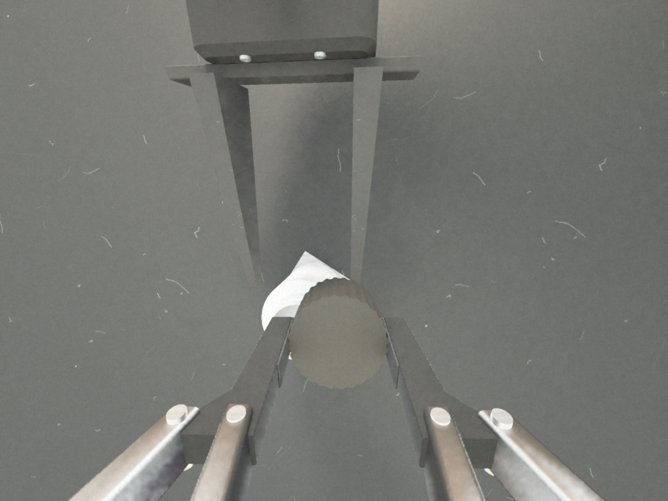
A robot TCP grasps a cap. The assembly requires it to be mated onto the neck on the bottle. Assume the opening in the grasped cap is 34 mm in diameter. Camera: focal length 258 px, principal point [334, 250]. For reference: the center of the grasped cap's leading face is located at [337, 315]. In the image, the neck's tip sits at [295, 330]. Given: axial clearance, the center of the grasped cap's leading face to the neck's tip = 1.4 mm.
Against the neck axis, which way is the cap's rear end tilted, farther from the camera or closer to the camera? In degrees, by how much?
3 degrees farther

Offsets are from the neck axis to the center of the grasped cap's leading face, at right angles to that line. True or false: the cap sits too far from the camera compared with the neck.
False

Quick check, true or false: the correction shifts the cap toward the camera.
False

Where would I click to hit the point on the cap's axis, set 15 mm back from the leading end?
[337, 329]

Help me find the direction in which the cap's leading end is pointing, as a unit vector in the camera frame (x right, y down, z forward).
[0.02, -0.15, 0.99]

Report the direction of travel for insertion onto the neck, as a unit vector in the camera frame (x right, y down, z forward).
[0.03, -0.09, 1.00]

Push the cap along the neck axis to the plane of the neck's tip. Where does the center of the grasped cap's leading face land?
[338, 314]

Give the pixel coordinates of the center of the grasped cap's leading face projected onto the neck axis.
[295, 331]
